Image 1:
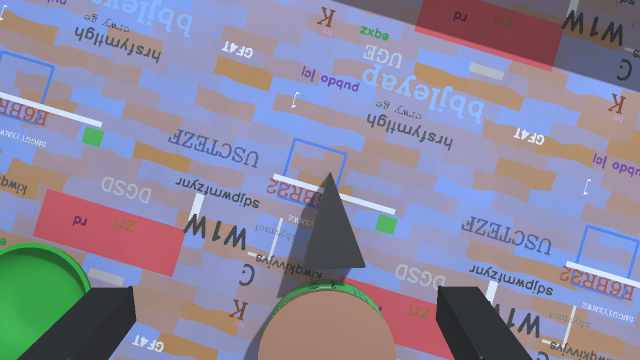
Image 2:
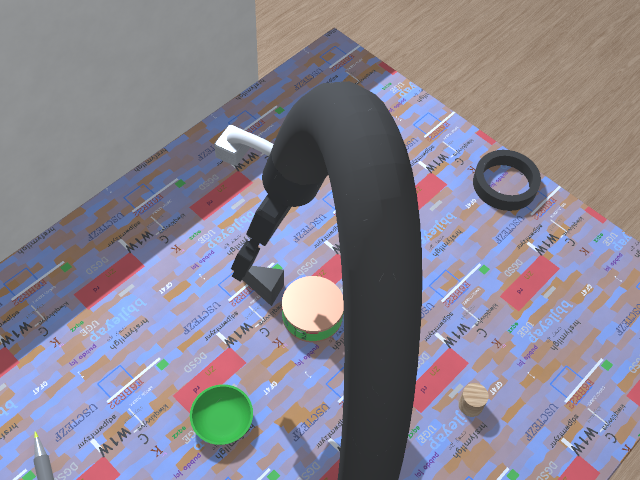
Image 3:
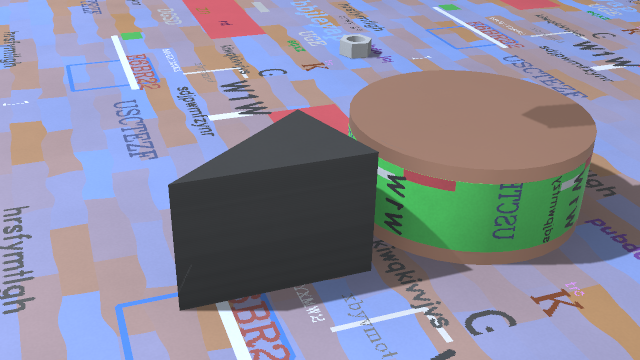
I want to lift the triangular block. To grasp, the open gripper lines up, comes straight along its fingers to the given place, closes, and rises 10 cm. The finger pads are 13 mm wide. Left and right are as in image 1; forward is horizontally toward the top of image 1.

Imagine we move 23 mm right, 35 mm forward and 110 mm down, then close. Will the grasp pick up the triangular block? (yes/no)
no

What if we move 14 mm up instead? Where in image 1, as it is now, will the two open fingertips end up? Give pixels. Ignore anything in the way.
(115, 315) and (449, 314)

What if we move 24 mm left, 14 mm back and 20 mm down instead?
(91, 327) and (356, 327)

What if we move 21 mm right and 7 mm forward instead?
(201, 282) and (502, 281)

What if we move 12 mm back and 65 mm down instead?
(192, 292) and (398, 291)

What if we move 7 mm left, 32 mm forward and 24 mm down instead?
(142, 203) and (400, 203)

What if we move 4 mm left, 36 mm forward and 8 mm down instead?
(135, 192) and (418, 192)

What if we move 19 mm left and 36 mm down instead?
(125, 280) and (366, 280)
